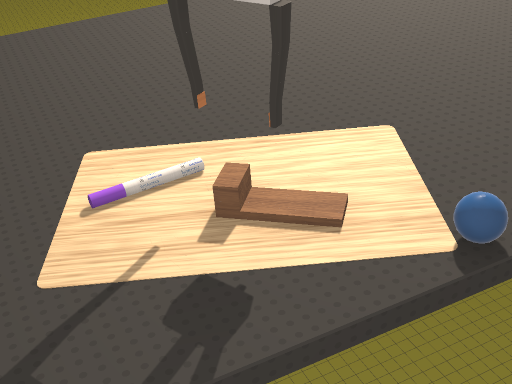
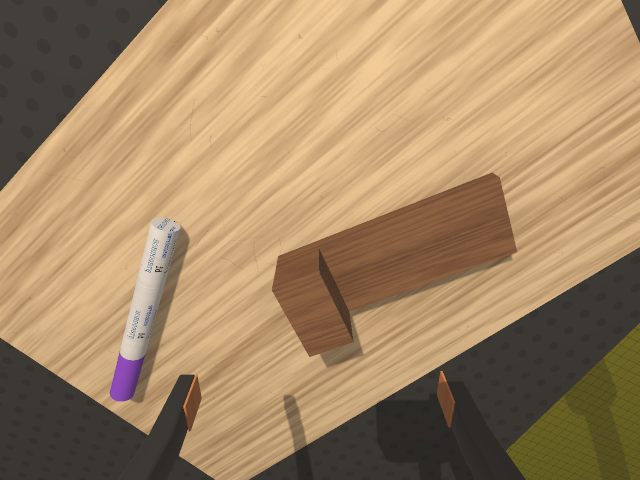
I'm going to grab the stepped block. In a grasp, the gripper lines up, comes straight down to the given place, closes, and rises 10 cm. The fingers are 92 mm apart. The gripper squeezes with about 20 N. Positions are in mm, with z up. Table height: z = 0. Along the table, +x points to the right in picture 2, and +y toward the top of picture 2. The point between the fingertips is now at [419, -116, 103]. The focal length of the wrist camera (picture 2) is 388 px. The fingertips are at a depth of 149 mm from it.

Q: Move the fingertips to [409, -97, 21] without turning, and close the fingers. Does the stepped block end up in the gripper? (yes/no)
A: no

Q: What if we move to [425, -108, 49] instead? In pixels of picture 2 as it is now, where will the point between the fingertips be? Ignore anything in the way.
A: [329, 290]

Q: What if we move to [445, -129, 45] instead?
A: [366, 320]
